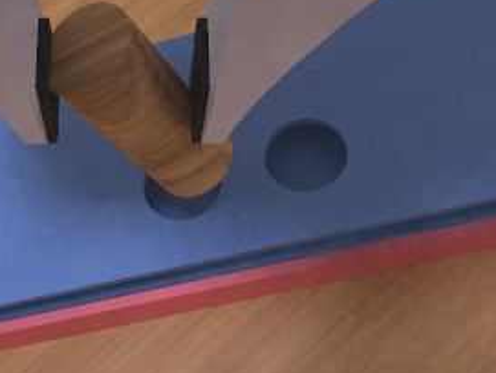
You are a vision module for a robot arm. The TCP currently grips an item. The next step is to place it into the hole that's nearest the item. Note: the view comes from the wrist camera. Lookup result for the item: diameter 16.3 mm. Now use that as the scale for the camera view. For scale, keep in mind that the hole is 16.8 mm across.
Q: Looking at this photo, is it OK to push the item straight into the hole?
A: No. Swing the item's back end 15.9° to the right and 5.7° toward the viewer, pivoting on its tip. Shift the item 3.8 mm to the left and 1.7 mm away from the viewer. Then guide it straight in.
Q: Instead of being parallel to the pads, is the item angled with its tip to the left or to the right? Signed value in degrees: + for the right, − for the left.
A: 28.8
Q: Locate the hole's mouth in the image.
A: (182, 183)
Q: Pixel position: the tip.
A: (193, 158)
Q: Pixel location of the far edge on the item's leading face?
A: (183, 126)
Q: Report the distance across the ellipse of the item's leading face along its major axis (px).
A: 84
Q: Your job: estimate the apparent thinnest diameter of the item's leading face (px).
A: 66
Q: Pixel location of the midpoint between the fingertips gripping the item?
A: (124, 111)
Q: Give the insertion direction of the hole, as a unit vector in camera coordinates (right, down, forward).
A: [0.21, 0.32, 0.93]
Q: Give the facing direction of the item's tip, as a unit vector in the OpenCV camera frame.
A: [0.48, 0.30, 0.82]
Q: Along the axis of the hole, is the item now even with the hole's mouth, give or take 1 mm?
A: No
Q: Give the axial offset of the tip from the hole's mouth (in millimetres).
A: 11.6
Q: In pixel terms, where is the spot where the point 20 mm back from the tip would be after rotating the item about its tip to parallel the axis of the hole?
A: (177, 105)
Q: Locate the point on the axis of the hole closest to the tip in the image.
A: (172, 158)
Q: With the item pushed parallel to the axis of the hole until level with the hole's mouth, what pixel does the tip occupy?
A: (201, 184)
